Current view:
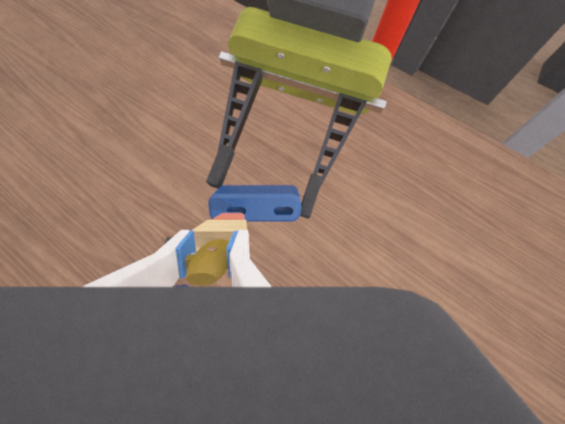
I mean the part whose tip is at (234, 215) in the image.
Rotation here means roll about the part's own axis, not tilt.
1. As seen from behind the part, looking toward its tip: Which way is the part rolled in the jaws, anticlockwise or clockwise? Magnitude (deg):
0°
